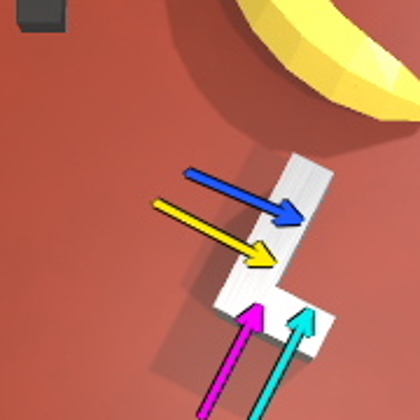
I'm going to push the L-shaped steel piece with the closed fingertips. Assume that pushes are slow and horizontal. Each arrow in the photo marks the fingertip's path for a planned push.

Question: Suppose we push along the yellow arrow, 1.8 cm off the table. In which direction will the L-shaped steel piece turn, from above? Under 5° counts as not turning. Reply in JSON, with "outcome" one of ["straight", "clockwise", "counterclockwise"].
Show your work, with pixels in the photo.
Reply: The push goes from [156, 203] to [270, 262].
In the photo, it goes mostly right.
The center of mass is at [277, 268].
The push's line passes through the center of mass.
Pushing right, through the center of mass, slides it with almost no turn.
Answer: {"outcome": "straight"}
